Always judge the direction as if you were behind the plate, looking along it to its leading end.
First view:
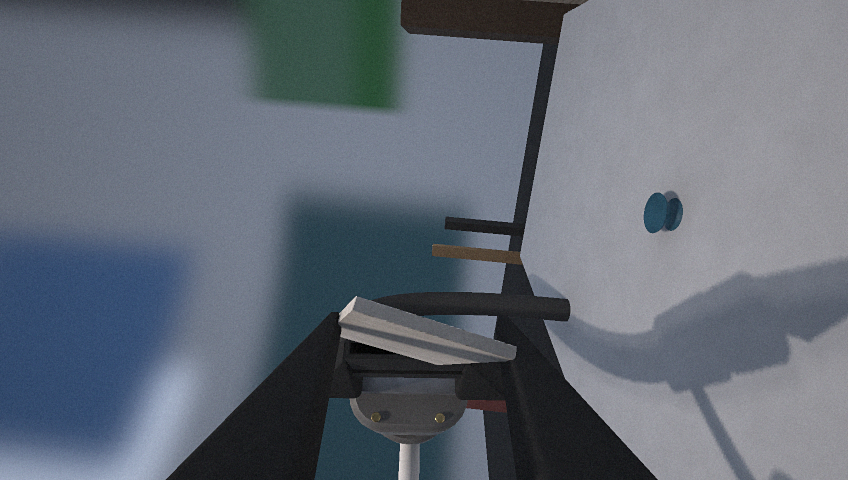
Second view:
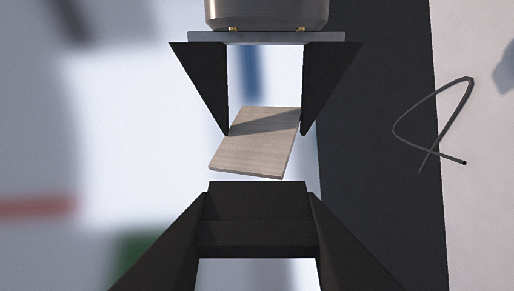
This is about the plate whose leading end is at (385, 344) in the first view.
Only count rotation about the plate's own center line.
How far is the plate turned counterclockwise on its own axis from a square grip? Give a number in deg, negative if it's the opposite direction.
-13

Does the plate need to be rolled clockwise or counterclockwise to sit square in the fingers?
counterclockwise
